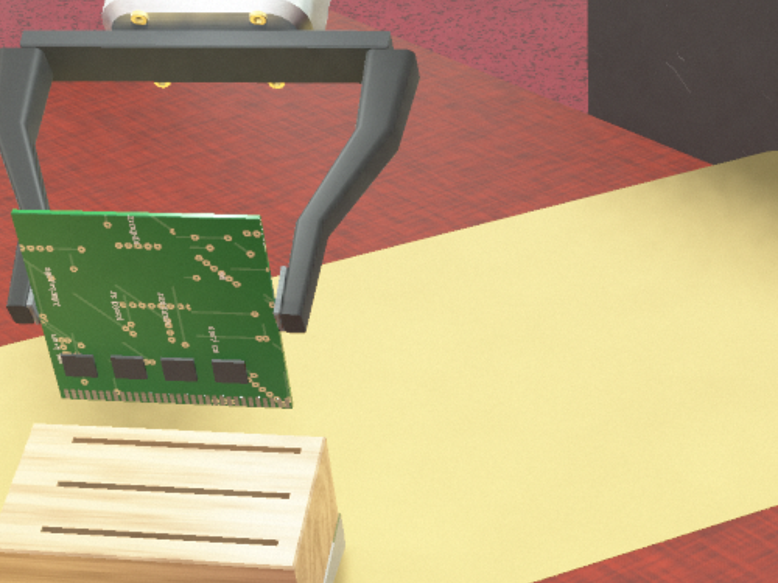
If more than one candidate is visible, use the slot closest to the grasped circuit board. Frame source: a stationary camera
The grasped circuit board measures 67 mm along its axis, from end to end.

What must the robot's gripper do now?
It's lined up and straight, so guide it straight in.
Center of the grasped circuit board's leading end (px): (176, 402)
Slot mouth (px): (185, 445)
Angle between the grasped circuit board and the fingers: 74 degrees
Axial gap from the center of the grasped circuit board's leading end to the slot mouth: 16.8 mm
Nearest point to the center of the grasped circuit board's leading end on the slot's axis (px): (175, 402)
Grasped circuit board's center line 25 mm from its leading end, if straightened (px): (161, 335)
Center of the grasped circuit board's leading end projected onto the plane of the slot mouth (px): (185, 445)
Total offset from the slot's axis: 0.2 mm
